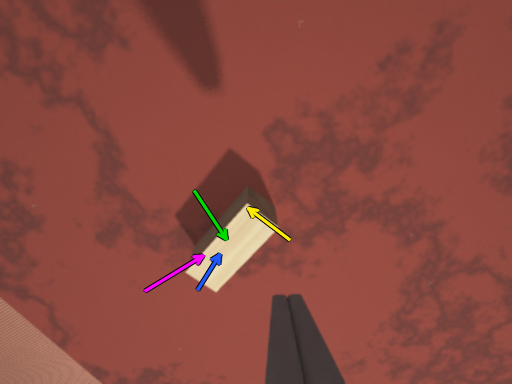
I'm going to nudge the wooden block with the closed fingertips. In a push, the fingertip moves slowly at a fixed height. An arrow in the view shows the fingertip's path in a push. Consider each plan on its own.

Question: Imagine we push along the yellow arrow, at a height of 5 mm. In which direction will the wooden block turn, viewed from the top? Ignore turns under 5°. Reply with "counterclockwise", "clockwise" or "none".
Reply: counterclockwise

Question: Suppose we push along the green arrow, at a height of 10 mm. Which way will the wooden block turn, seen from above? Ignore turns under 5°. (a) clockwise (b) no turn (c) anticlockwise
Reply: c
